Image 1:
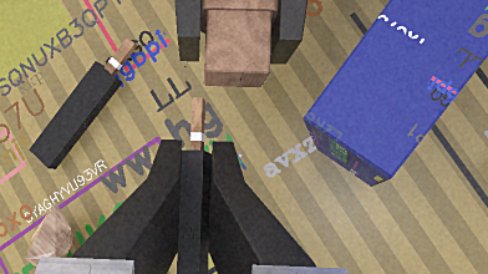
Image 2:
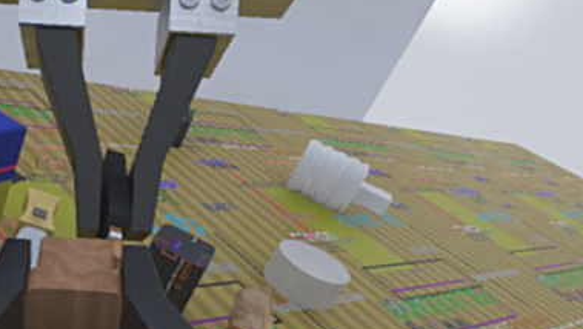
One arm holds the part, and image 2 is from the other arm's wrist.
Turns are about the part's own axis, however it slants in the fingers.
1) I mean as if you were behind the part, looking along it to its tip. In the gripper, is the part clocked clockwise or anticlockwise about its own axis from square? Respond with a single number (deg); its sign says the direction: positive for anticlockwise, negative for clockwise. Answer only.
13
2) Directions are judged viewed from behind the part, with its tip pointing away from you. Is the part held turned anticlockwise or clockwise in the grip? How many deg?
13 degrees anticlockwise
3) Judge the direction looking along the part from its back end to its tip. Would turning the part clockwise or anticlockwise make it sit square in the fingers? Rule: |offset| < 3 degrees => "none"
clockwise
